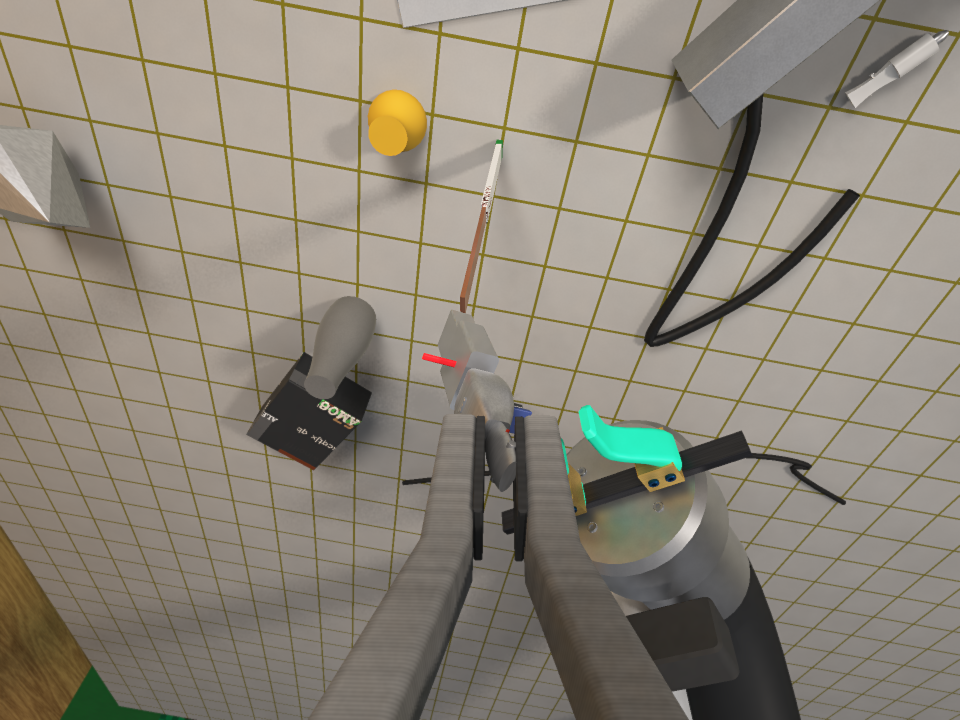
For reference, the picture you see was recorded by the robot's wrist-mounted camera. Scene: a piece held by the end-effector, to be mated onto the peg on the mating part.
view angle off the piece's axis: 26°
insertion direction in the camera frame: [0.11, -0.64, 0.76]

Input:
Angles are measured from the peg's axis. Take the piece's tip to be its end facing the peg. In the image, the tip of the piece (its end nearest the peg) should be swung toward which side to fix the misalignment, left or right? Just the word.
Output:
right

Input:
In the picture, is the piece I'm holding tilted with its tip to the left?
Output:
Yes

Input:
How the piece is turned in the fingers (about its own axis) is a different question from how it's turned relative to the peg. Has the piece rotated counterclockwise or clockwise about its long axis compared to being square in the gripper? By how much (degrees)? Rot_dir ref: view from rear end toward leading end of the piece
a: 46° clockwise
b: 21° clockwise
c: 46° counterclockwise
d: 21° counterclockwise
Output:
b

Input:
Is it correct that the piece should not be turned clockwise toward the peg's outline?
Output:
Yes

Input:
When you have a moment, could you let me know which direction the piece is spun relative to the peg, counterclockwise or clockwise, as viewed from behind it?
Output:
Clockwise

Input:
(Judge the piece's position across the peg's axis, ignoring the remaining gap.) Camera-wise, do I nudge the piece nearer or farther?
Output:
farther

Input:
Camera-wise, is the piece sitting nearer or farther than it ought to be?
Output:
nearer
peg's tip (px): (462, 306)
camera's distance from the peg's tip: 19.4 cm
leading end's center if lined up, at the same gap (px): (456, 334)
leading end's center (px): (454, 330)
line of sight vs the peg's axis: 35°
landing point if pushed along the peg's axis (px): (461, 302)
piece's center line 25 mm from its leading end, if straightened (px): (441, 385)

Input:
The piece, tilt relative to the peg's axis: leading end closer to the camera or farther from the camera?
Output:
farther

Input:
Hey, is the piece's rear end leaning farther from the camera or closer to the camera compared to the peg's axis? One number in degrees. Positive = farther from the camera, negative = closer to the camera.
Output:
-15

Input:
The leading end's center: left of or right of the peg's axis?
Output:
left

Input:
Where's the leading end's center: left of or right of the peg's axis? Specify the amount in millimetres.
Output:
1 mm left
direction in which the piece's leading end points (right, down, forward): [-0.19, -0.46, 0.87]
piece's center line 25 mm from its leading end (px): (468, 369)
